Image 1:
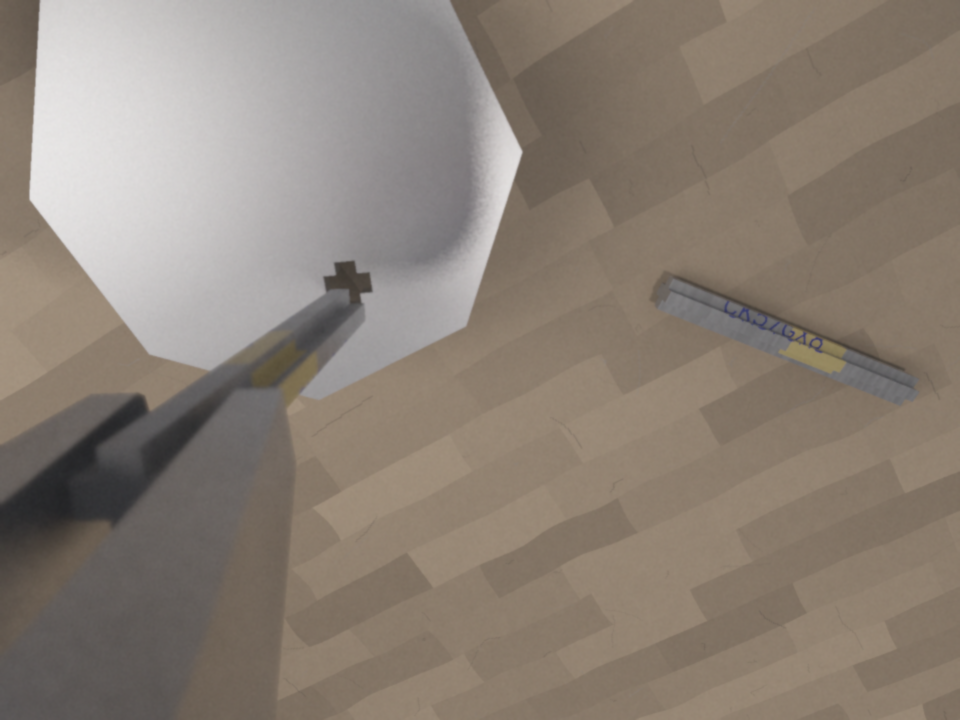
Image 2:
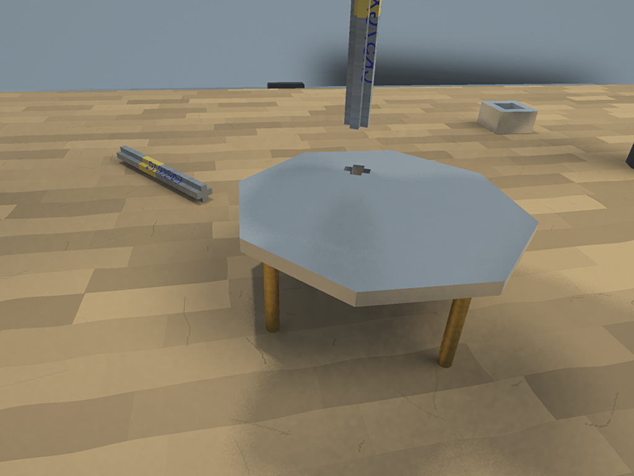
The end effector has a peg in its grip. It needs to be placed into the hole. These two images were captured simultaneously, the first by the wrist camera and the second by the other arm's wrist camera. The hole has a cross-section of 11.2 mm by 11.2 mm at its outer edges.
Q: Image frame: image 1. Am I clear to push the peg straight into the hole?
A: No. Tilt the peg's rear end 7° toward the bottom of the picture, pivoting on its tip. Turn it 4° anticlockwise, as seen from its rear end. Shift the peg 2.1 mm to the left and 0.8 mm toward the top of the picture. Then guide it straight in.
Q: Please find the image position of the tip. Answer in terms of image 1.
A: (341, 312)
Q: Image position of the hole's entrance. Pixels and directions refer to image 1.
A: (348, 284)
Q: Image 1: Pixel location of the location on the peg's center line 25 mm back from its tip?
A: (311, 339)
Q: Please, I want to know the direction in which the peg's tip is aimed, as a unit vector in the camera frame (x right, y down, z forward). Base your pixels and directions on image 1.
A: [0.01, -0.26, 0.97]
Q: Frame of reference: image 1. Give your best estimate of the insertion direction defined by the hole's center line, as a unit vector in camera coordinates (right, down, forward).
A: [-0.01, -0.37, 0.93]
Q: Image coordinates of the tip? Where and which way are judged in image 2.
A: (356, 124)
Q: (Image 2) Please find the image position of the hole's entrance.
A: (357, 169)
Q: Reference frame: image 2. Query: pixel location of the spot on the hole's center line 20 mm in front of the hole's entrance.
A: (361, 123)
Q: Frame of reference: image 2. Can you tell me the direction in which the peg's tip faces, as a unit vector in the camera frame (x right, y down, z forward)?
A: [-0.01, 0.78, 0.63]
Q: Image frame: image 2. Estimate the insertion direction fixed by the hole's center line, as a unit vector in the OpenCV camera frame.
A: [-0.03, 0.85, 0.53]
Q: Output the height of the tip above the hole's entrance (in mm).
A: 19.3 mm
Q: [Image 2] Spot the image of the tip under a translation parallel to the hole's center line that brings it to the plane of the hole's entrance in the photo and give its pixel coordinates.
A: (352, 168)
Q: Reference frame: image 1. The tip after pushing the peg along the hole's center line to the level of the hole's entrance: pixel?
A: (357, 287)
